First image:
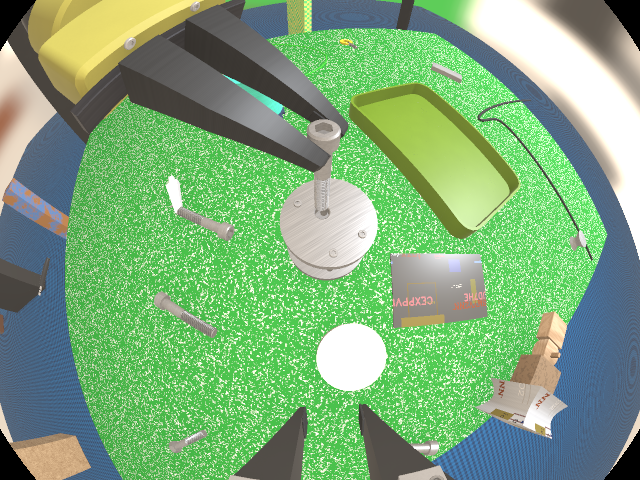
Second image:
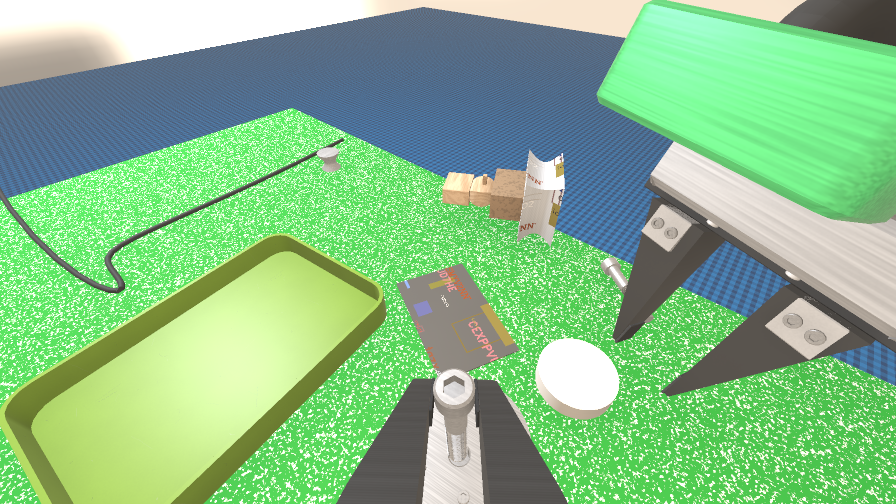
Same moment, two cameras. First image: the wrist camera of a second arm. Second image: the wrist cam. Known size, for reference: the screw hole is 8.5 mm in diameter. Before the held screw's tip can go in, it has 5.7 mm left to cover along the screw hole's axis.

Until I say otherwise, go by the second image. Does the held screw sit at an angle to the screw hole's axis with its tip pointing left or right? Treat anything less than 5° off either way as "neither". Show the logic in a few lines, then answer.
Tip at (457, 451)
50 mm back along its center line: (454, 394)
If it were straight, that would be at (459, 390)
The difference has a component of 4.8 px left
At about 3.31 px/mm, that's 4.8 / 3.31 = 1.5 mm
Its rear end leans asin(1.5 / 50) = 2° that way, so its tip points right
Final answer: neither
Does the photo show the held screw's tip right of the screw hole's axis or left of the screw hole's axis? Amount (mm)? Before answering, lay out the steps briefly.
Tip at (457, 451), screw hole at (459, 454)
Gap along the axis ≈ 5.7 mm
Pushed straight in, it lands at (457, 456)
Its miss has a component of 1.9 px left
Scale that way ≈ 2.46 px/mm
Offset = 1.9 / 2.46 = 0.8 mm
Final answer: left, 0.8 mm
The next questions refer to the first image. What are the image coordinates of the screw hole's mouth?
(322, 211)
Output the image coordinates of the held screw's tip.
(321, 205)
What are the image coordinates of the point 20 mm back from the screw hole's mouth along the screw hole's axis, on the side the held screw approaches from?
(323, 193)
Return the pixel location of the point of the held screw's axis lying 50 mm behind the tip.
(323, 137)
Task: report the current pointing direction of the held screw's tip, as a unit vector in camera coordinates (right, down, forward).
[-0.01, 0.38, 0.92]
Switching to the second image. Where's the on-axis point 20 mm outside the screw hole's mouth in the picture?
(460, 434)
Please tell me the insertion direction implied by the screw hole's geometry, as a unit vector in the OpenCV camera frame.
[0.01, 0.74, 0.67]
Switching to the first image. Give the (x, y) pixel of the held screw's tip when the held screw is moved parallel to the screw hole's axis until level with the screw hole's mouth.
(321, 210)
